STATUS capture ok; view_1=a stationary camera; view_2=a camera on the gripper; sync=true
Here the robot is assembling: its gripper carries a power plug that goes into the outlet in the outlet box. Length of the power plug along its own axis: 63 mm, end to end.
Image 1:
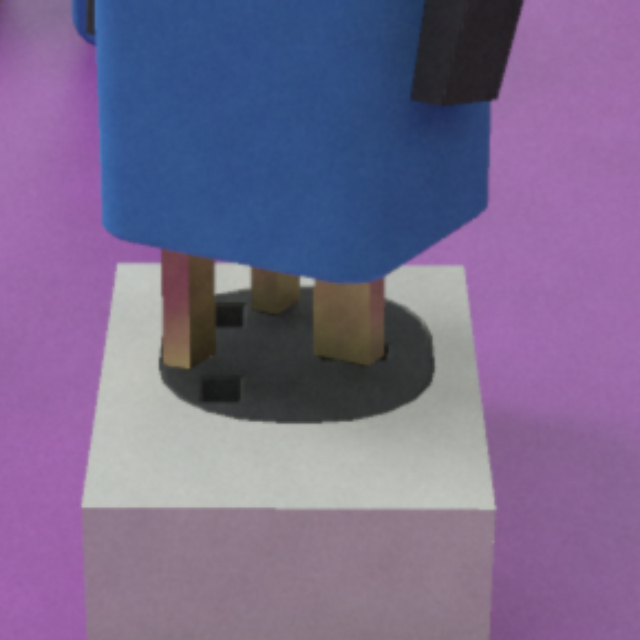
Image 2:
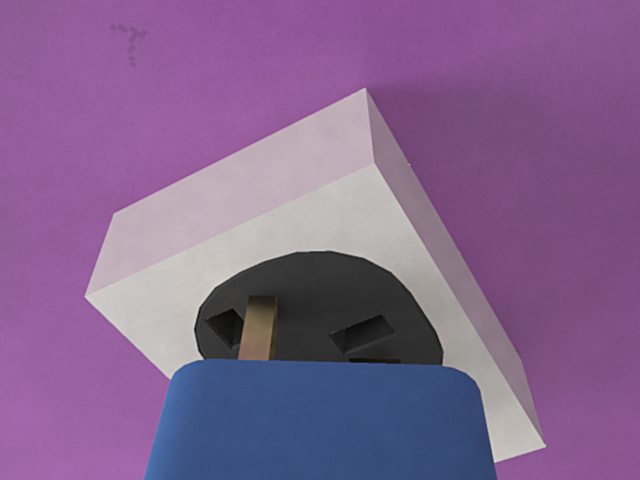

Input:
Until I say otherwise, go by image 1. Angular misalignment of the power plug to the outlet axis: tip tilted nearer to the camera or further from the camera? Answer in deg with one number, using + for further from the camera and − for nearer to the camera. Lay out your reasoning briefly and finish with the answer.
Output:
Tip at [297, 347]
30 mm back along its center line: [297, 122]
If it were straight, that would be at [298, 127]
The difference has a component of 6.1 px further from the camera
At about 2.93 px/mm, that's 6.1 / 2.93 = 2.1 mm
Its back end leans asin(2.1 / 30) = 4° that way, so its tip points nearer to the camera
=> -4

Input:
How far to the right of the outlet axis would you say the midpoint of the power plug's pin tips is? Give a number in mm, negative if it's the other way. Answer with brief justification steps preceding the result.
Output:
Tip at [297, 347], outlet at [297, 351]
Gap along the axis ≈ 1.4 mm
Pushed straight in, it lands at [297, 357]
Its miss has a component of 0.3 px to the right
Scale that way ≈ 7.73 px/mm
Offset = 0.3 / 7.73 = 0.0 mm
=> 0.0

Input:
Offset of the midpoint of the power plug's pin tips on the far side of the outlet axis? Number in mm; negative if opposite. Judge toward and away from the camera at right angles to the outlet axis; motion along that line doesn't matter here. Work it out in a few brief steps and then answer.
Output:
Image 1: tip at [297, 347], outlet at [297, 351]
Image 2: tip at [326, 364], outlet at [321, 351]
Let g be the gap along the axis, d the offset away from image 1's camera, and s the offset to the right in image 1
s ≈ 0.0 mm
In image 1 it looks 0.5 mm out along the axis: 0.9 g + 0.44 d = 0.5
In image 2 it looks 2.0 mm out along the axis: 0.73 g - 0.6 d - 0.33 s = 2.0
Solving: g = 1.4 mm, d = -1.7 mm
=> -1.7

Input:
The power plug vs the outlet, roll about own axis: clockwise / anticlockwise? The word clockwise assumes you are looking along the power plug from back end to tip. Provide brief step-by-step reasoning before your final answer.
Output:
Across its tip, its midline runs from [220, 331] to [376, 364]
Matched to the outlet, that would run from [208, 347] to [386, 347]
So it's rolled about 29° clockwise
=> clockwise
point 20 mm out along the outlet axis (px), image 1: [298, 207]
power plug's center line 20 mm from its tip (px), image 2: [322, 468]
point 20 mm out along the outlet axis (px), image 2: [321, 459]
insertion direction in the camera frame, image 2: [0.00, -0.63, 0.78]
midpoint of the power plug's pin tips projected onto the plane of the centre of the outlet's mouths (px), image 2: [326, 357]
